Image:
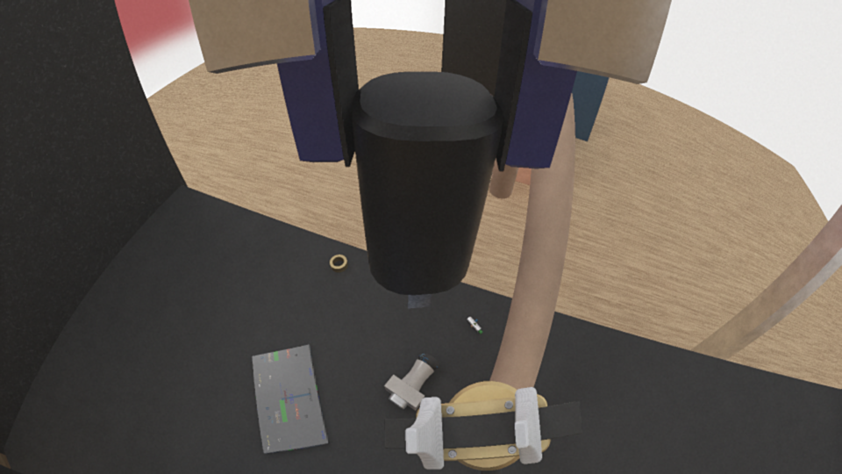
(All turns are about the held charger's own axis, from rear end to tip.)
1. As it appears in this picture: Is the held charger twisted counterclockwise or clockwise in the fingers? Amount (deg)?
8° counterclockwise
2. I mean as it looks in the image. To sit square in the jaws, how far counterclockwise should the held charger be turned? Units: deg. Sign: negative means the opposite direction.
-8
